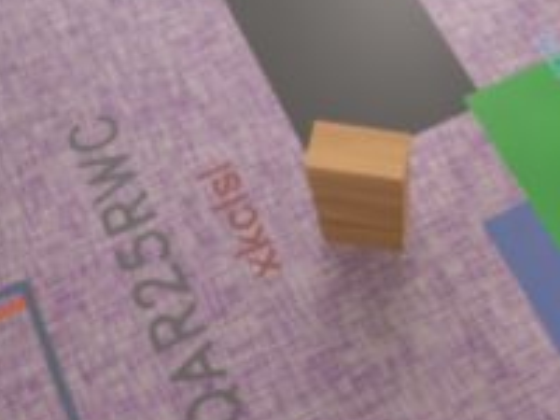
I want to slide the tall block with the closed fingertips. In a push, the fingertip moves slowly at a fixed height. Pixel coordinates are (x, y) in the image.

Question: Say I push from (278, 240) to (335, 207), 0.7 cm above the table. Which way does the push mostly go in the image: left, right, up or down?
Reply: right

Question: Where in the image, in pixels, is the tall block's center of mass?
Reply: (362, 192)

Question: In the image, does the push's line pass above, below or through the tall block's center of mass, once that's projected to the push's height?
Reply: Above it

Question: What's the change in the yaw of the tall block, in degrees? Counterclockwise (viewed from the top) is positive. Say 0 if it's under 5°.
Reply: -18
